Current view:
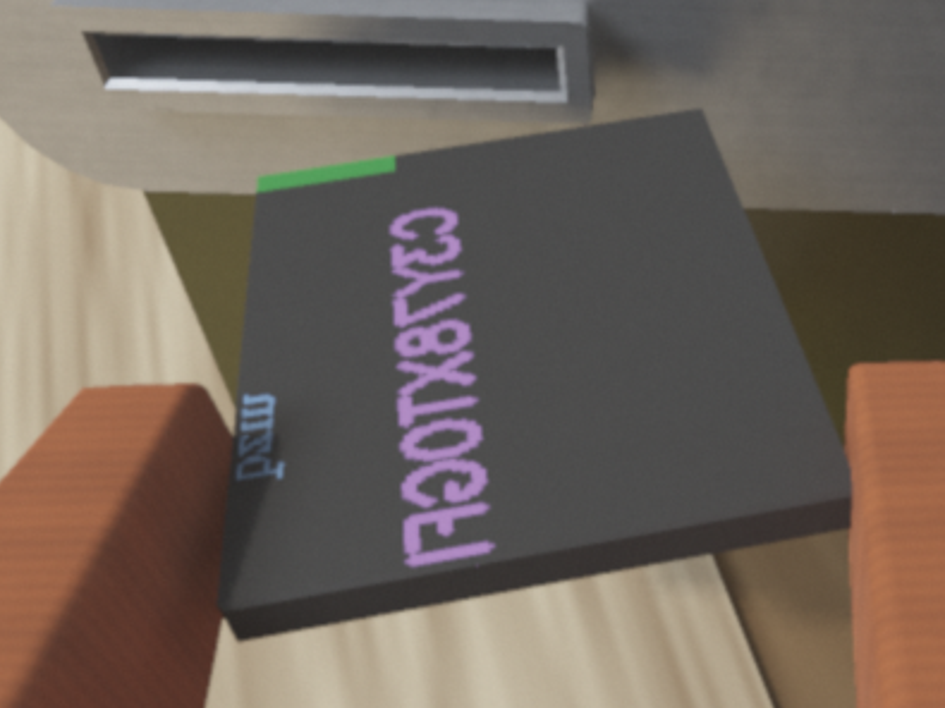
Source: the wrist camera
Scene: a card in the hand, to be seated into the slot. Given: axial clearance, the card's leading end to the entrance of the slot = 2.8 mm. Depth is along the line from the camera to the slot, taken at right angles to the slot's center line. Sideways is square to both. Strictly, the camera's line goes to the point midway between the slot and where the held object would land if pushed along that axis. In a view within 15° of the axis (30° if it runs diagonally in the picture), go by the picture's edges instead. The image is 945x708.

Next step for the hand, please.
Tilt the card's tail end 8° left and 12° away from the camera, pivoting on its leading end. Roll it 4° clockwise, as seen from its tail end. Move the card 8.9 mm left. Then guide it straight in.
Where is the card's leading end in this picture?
[487, 158]
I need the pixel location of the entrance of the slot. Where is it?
[329, 67]
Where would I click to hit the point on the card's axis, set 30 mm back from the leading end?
[544, 532]
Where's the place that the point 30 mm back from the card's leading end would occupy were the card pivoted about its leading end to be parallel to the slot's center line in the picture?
[400, 606]
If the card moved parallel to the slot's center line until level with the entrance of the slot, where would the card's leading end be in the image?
[492, 128]
